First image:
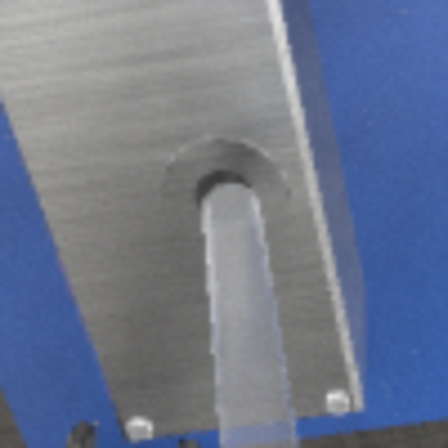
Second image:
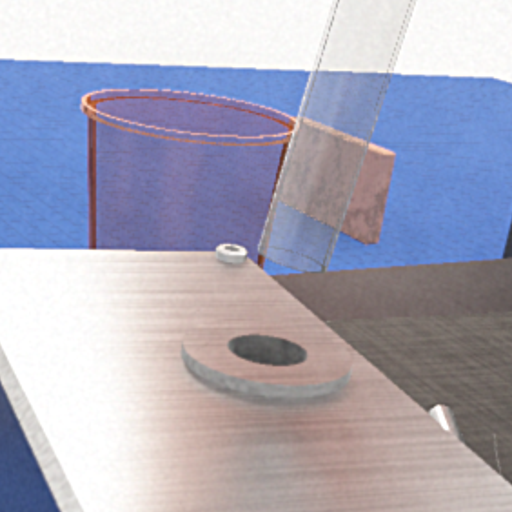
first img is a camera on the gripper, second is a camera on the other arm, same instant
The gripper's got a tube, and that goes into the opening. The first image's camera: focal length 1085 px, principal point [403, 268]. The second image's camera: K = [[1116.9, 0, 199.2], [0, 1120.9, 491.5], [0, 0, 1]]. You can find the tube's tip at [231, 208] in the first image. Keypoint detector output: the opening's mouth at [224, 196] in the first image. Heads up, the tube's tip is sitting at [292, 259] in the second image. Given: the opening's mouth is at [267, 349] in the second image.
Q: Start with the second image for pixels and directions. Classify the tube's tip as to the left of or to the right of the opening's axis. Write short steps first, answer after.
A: Tip at [292, 259], opening at [267, 349]
Gap along the axis ≈ 12.4 mm
Pushed straight in, it lands at [279, 339]
Its miss has a component of 10.2 px to the right
Scale that way ≈ 6.71 px/mm
Offset = 10.2 / 6.71 = 1.5 mm
Answer: Right
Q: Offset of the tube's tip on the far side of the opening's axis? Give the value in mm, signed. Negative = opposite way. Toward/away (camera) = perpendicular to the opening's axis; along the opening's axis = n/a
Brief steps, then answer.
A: The second image: tip at [292, 259], opening at [267, 349]
The first image: tip at [231, 208], opening at [224, 196]
Let g be the gap along the axis, d the offset away from the second image's camera, and s the offset to the right in the second image
s ≈ 1.5 mm
In the second image it looks 13.4 mm out along the axis: 0.93 g + 0.36 d = 13.4
In the first image it looks 1.9 mm out along the axis: 0.49 g - 0.87 d + 0.03 s = 1.9
Solving: g = 12.5 mm, d = 4.9 mm
Answer: 4.9
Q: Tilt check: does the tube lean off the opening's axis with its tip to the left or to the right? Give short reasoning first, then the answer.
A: Tip at [292, 259]
30 mm back along its center line: [359, 46]
If it were straight, that would be at [327, 40]
The difference has a component of 33.4 px to the right
At about 7.51 px/mm, that's 33.4 / 7.51 = 4.4 mm
Its rear end leans asin(4.4 / 30) = 8° that way, so its tip points to the left
Answer: Left
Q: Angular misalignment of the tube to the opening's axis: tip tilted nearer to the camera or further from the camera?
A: Nearer
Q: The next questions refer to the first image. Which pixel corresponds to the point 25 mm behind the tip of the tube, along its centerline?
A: [239, 278]
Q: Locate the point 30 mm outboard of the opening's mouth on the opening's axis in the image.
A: [206, 277]
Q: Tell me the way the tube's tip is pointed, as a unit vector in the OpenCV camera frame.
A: [-0.19, -0.53, 0.83]
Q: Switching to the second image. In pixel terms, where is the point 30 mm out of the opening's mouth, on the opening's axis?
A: [299, 141]
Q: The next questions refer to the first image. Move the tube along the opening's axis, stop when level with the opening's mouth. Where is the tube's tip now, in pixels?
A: [237, 177]
